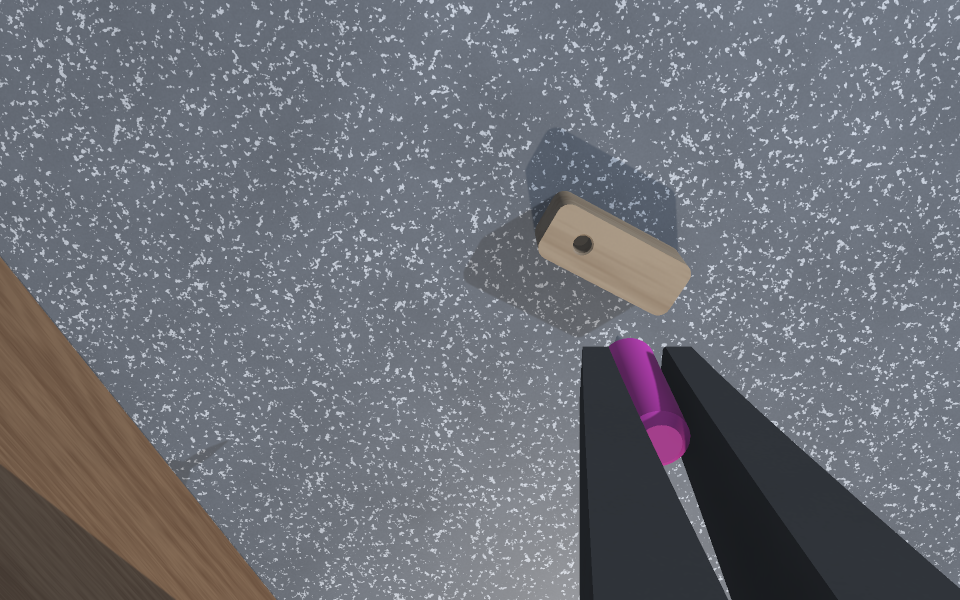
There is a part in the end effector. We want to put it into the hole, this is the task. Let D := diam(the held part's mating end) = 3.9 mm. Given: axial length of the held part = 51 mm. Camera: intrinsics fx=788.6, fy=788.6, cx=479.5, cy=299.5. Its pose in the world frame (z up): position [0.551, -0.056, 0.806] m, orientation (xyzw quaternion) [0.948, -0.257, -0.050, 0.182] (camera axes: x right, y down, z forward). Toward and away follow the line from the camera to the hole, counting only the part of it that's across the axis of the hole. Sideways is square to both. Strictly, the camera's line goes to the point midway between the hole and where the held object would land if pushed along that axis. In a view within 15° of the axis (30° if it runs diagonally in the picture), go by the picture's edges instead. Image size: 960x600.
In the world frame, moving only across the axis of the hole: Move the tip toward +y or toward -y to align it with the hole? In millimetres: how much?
1.1 mm +y
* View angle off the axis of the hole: 19°
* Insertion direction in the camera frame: [0.00, -0.37, 0.93]
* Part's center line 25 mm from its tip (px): (635, 382)
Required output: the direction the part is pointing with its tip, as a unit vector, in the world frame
[0.00, 0.00, -1.00]
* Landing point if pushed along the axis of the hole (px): (583, 247)
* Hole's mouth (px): (582, 244)
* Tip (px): (617, 336)
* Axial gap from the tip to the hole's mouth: 72.6 mm
